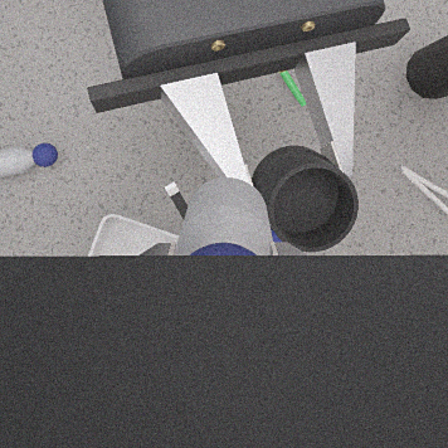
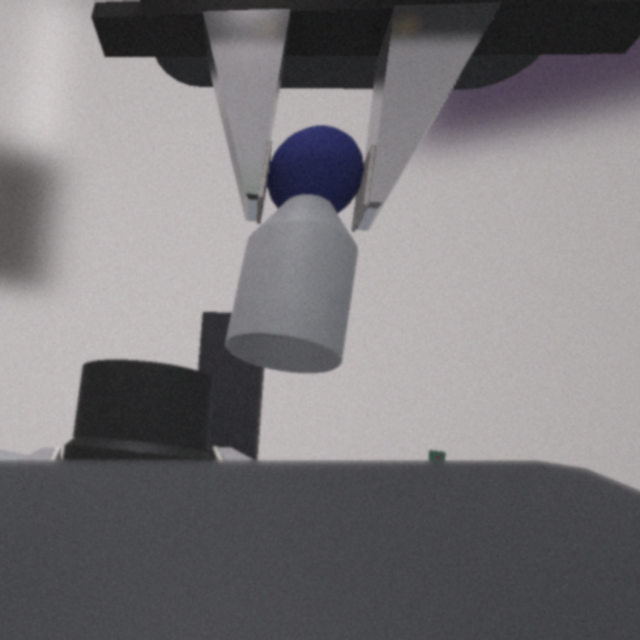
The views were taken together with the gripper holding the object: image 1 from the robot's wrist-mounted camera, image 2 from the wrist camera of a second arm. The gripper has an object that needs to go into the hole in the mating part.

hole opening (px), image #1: (314, 208)
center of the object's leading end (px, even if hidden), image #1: (227, 215)
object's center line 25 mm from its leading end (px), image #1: (225, 251)
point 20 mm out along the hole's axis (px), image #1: (335, 228)
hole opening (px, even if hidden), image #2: (147, 374)
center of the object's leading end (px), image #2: (280, 356)
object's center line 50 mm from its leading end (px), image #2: (316, 162)
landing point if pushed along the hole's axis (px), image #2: (279, 383)
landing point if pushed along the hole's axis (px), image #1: (225, 209)
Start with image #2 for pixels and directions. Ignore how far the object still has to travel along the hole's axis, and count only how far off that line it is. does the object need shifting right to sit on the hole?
no
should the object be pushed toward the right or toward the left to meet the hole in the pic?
toward the left
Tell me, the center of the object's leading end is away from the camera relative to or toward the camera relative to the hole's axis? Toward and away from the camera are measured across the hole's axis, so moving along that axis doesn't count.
toward
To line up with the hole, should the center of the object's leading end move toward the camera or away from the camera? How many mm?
away, 2.7 mm
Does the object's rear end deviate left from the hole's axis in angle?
no
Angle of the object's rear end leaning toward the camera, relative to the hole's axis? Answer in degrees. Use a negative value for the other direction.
-3
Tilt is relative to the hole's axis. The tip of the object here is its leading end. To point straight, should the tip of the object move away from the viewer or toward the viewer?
away
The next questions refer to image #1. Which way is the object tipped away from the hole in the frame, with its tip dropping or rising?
rising
